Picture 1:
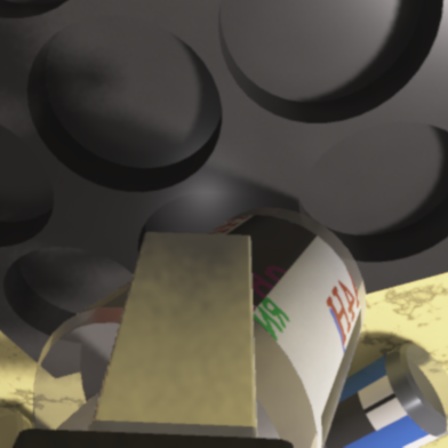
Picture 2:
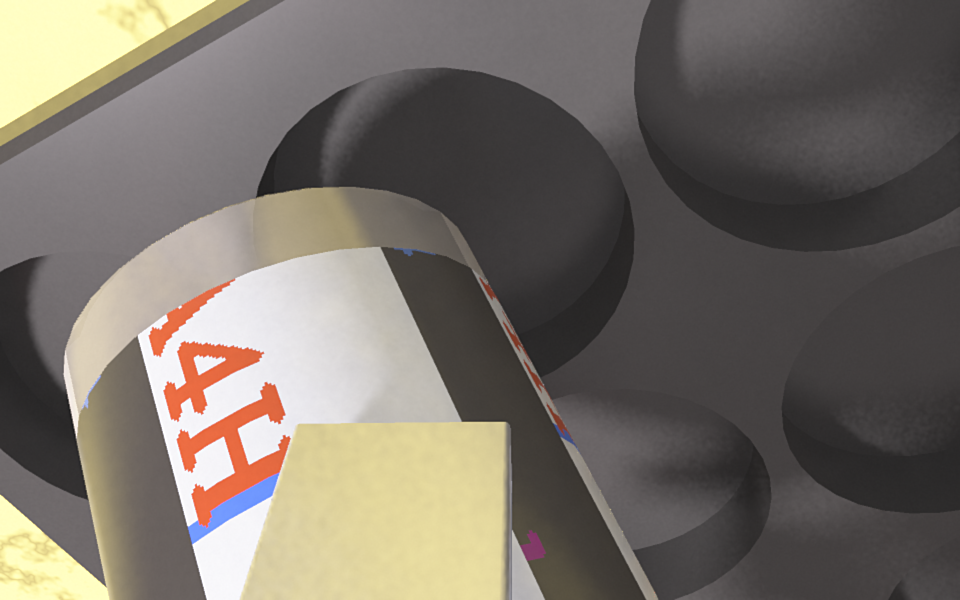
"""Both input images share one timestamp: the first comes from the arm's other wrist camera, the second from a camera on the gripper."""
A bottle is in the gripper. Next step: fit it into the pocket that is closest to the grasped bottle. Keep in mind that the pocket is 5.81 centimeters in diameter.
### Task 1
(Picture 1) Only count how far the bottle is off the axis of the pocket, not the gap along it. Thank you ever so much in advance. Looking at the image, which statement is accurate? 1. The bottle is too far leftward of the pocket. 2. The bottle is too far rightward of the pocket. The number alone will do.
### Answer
2
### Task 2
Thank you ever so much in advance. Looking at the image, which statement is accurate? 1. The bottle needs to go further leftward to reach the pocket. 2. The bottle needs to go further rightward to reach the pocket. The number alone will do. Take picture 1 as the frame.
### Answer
1
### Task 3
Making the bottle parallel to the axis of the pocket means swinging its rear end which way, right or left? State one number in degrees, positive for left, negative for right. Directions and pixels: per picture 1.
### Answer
-23
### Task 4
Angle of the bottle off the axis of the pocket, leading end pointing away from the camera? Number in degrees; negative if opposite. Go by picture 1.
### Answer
24
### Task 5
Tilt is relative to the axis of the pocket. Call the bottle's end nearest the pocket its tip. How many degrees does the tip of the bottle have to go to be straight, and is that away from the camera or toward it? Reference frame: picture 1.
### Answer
24°, toward the camera
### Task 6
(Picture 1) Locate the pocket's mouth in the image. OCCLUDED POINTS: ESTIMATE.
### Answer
(216, 254)
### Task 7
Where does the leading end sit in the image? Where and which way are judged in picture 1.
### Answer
(279, 288)
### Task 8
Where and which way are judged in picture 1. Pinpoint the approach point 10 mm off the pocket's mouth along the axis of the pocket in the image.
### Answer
(215, 274)
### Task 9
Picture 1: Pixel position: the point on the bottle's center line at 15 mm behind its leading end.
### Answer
(263, 307)
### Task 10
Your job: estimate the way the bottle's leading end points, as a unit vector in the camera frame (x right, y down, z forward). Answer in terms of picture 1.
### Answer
[0.43, -0.17, 0.89]
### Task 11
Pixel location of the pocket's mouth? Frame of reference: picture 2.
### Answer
(443, 251)
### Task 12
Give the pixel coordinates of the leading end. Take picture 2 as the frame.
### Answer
(281, 325)
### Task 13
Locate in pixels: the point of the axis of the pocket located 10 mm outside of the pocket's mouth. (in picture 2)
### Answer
(438, 287)
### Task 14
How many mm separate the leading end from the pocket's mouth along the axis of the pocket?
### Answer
16.6 mm
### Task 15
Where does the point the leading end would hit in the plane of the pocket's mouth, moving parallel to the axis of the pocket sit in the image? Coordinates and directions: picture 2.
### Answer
(303, 262)
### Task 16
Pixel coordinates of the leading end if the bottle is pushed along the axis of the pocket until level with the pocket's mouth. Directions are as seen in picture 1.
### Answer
(276, 253)
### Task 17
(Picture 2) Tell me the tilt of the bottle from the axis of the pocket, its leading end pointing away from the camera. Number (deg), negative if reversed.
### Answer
-14
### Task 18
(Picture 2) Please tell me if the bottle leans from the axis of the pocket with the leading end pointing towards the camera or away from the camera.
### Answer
Towards
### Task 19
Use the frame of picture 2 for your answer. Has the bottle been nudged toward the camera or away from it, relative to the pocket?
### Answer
Away from it
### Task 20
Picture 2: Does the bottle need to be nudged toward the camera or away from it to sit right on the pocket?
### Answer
Toward it
